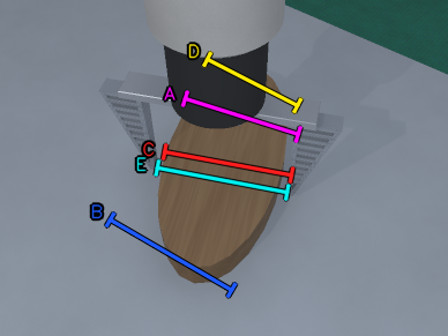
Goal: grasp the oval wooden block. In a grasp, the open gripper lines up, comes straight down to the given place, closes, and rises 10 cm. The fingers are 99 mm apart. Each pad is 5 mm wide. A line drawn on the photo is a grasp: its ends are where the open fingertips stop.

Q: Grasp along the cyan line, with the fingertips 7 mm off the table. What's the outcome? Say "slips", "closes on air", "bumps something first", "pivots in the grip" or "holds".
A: holds
